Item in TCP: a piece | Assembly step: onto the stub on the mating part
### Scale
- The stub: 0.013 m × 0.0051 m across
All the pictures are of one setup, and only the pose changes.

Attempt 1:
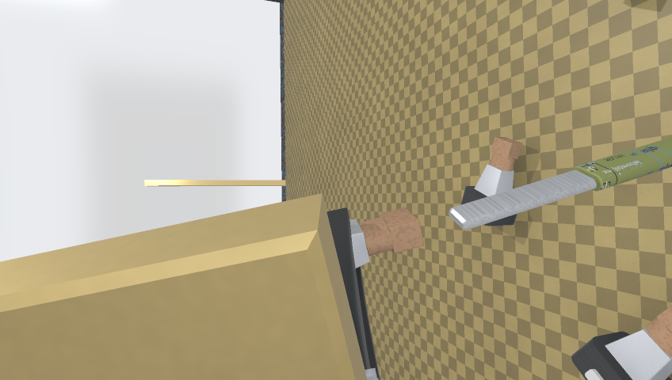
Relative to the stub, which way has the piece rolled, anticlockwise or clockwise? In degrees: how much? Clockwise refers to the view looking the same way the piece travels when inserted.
16° anticlockwise
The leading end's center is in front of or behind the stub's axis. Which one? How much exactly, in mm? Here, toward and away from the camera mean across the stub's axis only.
3.1 mm behind
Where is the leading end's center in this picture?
[414, 225]
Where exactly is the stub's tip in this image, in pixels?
[455, 219]
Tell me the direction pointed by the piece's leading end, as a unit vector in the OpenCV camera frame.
[0.96, -0.25, 0.07]

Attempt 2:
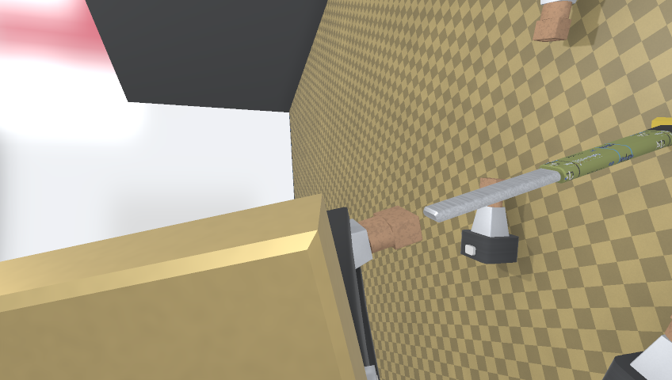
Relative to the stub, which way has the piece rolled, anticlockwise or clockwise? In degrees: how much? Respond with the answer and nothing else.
0°
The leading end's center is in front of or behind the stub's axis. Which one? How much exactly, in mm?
0.0 mm
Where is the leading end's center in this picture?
[409, 221]
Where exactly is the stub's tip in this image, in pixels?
[429, 215]
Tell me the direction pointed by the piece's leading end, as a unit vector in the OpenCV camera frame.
[0.93, -0.28, 0.23]

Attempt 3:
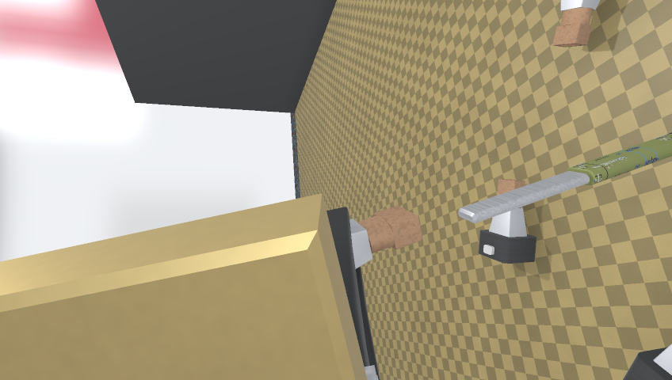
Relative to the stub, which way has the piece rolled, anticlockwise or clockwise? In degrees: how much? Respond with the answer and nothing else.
0°
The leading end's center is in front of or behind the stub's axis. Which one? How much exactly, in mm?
3.5 mm in front
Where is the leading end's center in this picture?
[409, 221]
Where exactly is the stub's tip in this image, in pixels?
[465, 216]
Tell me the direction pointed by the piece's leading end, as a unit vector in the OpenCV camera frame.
[0.93, -0.28, 0.23]

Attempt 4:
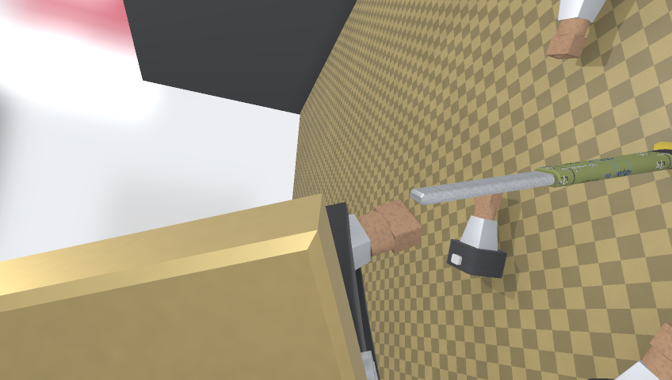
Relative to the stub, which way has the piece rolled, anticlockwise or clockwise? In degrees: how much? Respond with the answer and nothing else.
26° clockwise
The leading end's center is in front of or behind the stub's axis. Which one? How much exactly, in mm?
3.6 mm behind
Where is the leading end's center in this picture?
[409, 221]
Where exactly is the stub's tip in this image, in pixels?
[415, 197]
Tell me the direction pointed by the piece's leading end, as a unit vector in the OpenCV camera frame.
[0.93, -0.28, 0.23]

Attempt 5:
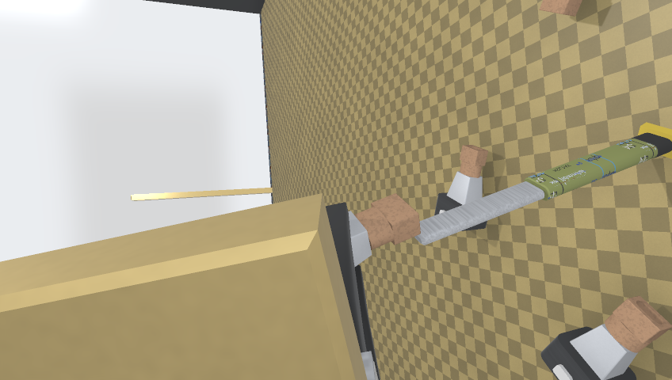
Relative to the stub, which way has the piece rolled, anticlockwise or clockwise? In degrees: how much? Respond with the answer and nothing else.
0°
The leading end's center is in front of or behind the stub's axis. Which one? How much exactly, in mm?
7.3 mm in front
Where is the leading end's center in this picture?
[408, 212]
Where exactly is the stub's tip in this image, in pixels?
[415, 235]
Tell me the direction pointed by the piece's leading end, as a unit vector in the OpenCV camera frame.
[0.91, -0.35, 0.22]

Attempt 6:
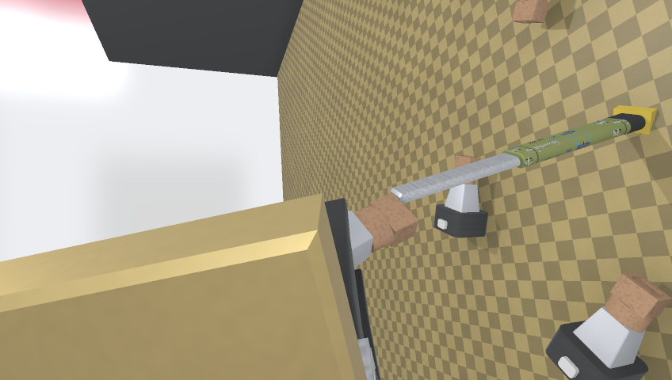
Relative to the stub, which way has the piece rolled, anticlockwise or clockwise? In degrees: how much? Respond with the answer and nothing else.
26° clockwise
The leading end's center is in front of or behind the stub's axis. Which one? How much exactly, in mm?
7.3 mm in front
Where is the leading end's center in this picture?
[403, 213]
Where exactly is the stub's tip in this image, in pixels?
[394, 196]
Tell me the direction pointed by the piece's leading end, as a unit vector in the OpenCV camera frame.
[0.87, -0.34, 0.37]

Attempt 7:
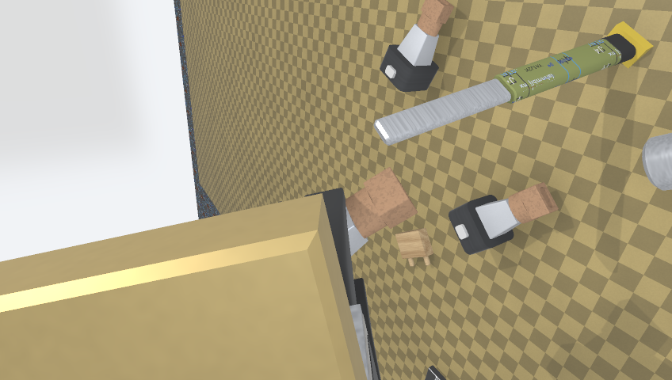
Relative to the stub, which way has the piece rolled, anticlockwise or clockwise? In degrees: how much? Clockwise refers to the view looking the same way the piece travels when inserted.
21° anticlockwise
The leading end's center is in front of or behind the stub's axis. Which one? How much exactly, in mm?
10.8 mm in front
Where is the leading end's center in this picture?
[403, 189]
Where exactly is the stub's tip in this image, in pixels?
[379, 133]
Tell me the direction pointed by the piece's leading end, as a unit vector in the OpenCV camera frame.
[0.84, -0.52, -0.17]

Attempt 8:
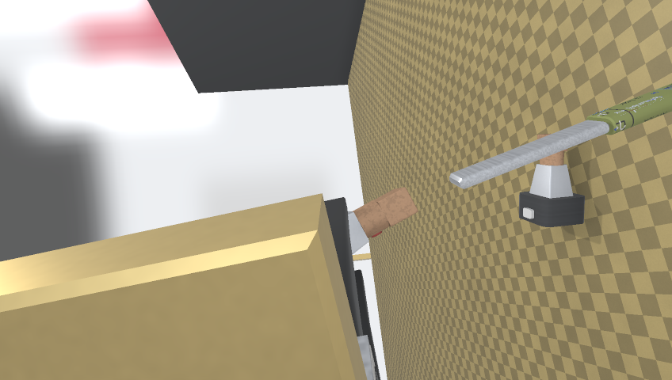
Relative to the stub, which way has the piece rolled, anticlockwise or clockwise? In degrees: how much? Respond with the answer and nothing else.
17° anticlockwise
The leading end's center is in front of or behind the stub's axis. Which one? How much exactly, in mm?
1.7 mm in front
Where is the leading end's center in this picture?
[406, 199]
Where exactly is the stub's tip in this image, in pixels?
[454, 182]
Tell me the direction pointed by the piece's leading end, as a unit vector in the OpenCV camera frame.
[0.88, -0.47, 0.08]
